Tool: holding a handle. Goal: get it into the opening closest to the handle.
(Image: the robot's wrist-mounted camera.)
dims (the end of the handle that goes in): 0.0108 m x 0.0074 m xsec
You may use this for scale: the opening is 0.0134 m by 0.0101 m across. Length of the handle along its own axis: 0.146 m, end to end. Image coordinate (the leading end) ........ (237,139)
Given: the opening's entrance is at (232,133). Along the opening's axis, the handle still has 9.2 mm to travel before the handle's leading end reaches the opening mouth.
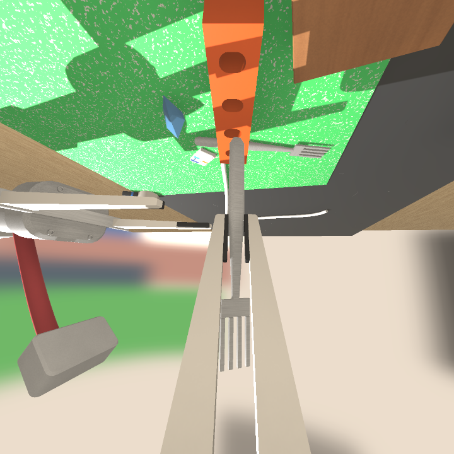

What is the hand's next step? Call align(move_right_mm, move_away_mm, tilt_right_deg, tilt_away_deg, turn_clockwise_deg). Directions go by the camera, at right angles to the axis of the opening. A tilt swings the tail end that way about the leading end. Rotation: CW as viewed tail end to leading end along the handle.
align(-3.4, 6.3, -2, -1, -22)

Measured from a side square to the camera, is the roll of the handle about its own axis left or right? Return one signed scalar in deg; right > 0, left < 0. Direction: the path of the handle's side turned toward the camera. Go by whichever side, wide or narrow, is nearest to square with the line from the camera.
23.0

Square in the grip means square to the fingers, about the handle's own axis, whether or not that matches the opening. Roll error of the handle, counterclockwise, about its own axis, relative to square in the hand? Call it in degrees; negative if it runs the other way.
-22.3

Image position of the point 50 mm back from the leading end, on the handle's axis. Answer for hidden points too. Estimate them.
(236,206)

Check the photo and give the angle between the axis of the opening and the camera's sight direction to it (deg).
52.2 degrees

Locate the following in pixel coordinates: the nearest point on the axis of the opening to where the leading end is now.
(232,144)

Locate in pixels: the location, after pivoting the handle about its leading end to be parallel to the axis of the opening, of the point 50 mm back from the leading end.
(234,206)

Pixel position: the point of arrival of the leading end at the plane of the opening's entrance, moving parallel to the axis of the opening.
(237,127)
